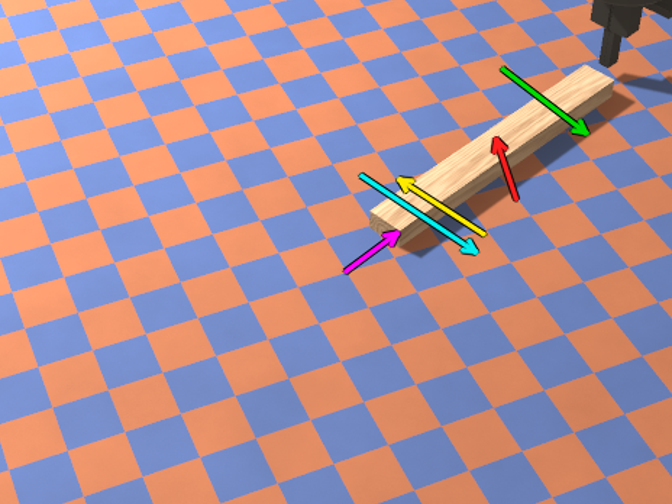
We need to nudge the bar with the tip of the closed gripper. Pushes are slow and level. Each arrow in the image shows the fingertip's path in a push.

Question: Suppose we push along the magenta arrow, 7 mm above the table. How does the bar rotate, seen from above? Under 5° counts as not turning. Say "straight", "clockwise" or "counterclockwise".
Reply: straight
